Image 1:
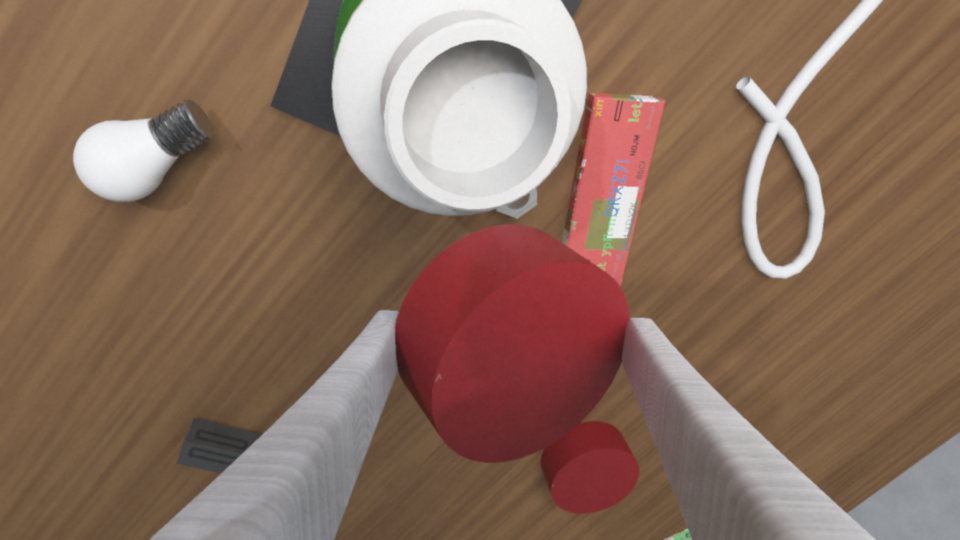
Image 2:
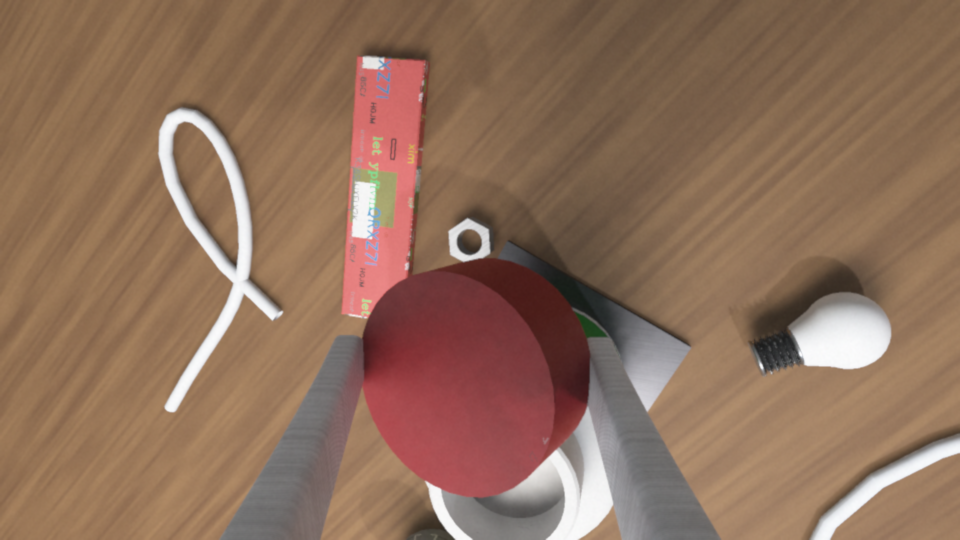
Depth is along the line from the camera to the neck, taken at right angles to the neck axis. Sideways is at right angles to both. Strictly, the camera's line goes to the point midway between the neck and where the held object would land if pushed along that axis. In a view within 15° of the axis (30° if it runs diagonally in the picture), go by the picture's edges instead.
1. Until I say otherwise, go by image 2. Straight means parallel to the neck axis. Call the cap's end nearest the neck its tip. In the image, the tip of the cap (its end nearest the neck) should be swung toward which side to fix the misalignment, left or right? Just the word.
left
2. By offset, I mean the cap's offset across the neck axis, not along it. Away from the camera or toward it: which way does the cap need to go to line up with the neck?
away
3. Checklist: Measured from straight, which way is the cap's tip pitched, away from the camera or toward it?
The tip is pitched 7.8° toward the camera.
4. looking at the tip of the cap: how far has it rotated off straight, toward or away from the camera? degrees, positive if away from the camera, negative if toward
-7.8°
